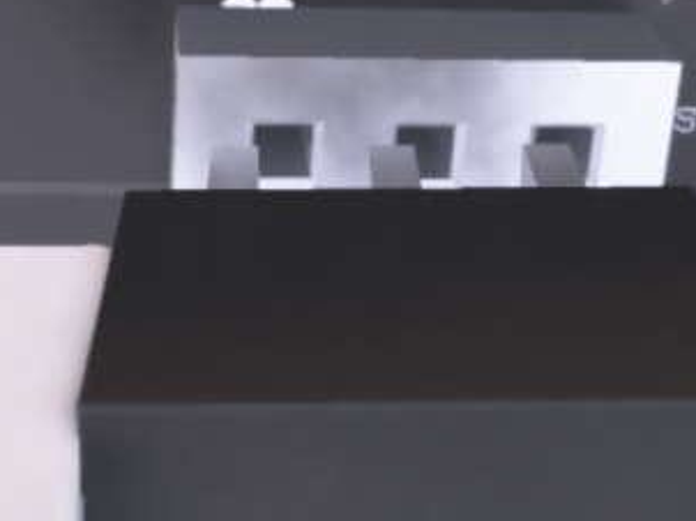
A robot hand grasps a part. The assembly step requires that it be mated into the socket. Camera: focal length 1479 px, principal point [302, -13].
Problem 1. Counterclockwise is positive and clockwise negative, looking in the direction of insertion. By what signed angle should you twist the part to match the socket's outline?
-3°
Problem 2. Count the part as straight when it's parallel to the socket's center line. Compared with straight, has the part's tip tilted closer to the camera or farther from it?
Farther from the camera.
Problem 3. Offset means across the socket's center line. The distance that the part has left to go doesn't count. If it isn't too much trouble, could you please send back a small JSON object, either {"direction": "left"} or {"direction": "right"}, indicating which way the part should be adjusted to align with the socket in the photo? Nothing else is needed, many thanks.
{"direction": "right"}
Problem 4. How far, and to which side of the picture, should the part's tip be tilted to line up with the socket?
4° to the left
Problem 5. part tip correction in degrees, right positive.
-4
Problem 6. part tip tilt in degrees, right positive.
4
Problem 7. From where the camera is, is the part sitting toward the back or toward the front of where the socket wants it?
front
